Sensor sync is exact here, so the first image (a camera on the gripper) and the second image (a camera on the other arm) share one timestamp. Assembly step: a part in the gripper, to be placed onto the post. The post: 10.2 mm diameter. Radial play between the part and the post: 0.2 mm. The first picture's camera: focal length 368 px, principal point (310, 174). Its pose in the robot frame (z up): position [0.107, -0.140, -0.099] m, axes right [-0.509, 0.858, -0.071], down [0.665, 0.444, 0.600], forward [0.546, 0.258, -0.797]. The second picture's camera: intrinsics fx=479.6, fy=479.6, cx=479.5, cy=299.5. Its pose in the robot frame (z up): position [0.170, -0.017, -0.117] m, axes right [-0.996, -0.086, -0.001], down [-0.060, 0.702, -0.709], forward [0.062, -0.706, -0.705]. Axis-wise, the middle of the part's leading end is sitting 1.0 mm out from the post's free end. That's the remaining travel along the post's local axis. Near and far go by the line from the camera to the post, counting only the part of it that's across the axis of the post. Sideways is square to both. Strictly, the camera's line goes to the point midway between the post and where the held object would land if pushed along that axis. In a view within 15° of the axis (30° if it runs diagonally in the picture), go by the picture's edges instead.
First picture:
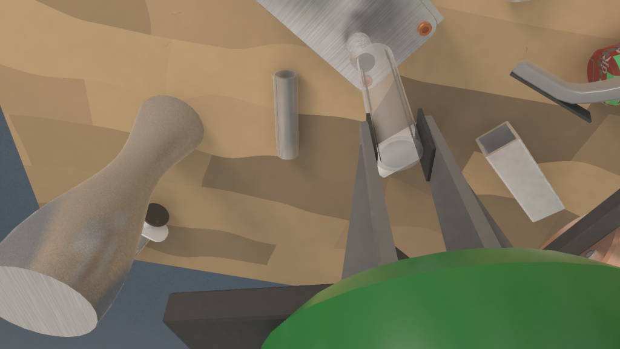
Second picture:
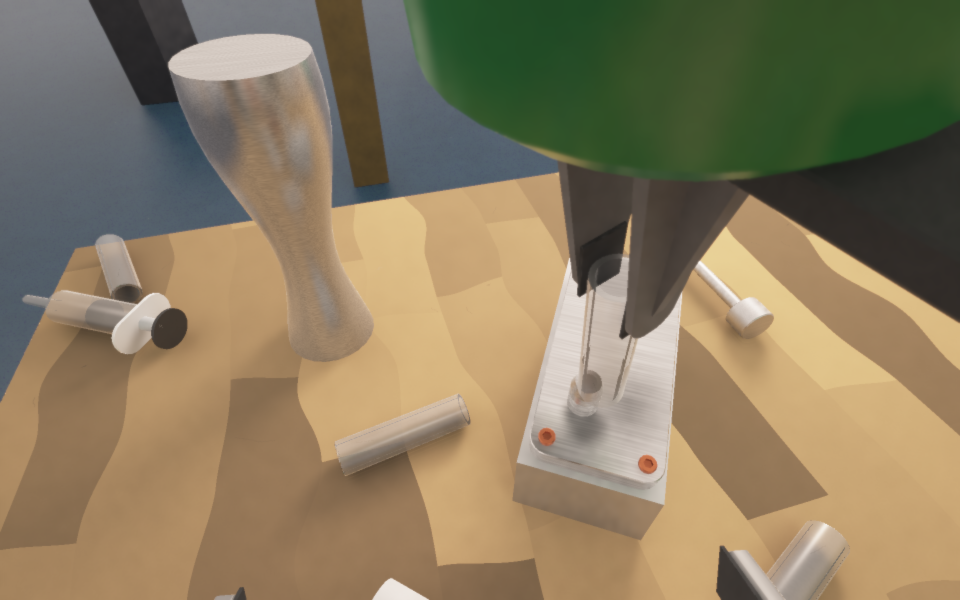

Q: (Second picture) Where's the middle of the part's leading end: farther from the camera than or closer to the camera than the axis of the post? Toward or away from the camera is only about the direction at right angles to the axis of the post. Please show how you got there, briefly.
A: The second picture: leading end at (600, 387), post at (588, 381)
The first picture: leading end at (374, 59), post at (364, 62)
Let g be the gap along the axis, d the offset away from the second picture's camera, and s the offset to the right in the second picture
s ≈ 3.7 mm
In the second picture it looks -0.5 mm out along the axis: 0.45 g + 0.89 d - 0.02 s = -0.5
In the first picture it looks 0.3 mm out along the axis: 0.5 g - 0.83 d - 0.26 s = 0.3
Solving: g = 0.9 mm, d = -1.0 mm
Final answer: closer

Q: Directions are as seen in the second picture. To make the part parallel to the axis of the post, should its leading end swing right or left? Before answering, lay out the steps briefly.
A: Leading end at (600, 387)
50 mm back along its center line: (619, 282)
If it were straight, that would be at (635, 287)
The difference has a component of 16.8 px left
At about 4.83 px/mm, that's 16.8 / 4.83 = 3.5 mm
Its back end leans asin(3.5 / 50) = 4° that way, so its leading end points right
Final answer: left

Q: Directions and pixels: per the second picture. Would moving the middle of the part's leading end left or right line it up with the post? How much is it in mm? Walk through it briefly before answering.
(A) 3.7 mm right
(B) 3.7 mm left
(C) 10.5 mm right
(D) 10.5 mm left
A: Leading end at (600, 387), post at (588, 381)
Gap along the axis ≈ 1.0 mm
Pushed straight on, it lands at (599, 388)
Its miss has a component of 12.8 px right
Scale that way ≈ 3.43 px/mm
Offset = 12.8 / 3.43 = 3.7 mm
Final answer: B
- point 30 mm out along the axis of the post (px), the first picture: (380, 107)
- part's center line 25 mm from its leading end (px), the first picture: (384, 98)
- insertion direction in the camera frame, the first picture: [-0.06, -0.70, 0.72]
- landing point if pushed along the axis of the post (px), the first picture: (374, 58)

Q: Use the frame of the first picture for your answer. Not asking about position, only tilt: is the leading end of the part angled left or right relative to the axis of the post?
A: right

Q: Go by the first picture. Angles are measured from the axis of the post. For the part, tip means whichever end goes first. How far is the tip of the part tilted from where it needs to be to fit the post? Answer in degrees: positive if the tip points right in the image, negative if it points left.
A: +4°
